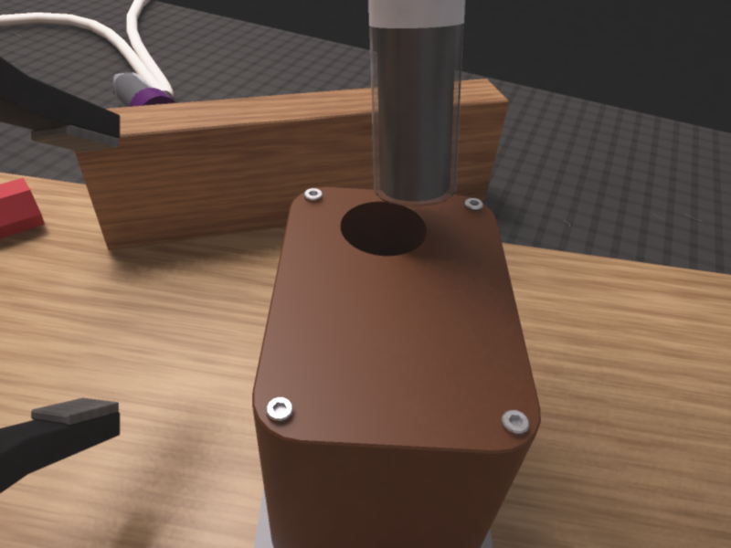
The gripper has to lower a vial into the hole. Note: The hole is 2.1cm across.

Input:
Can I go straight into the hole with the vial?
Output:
No. Swing the vial's tail end 7° right and 15° towards the camera, pivoting on its tip. Move the vial 6.4 mm left and 2.4 mm towards the camera. Then push it straight in.
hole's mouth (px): (383, 227)
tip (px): (414, 193)
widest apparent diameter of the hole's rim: 87 px
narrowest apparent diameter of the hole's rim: 54 px
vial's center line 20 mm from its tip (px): (415, 105)
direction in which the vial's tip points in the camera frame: [0.03, 0.88, 0.47]
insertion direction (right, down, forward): [-0.05, 0.72, 0.69]
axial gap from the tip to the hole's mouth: 9.2 mm
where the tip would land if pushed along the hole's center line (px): (410, 224)
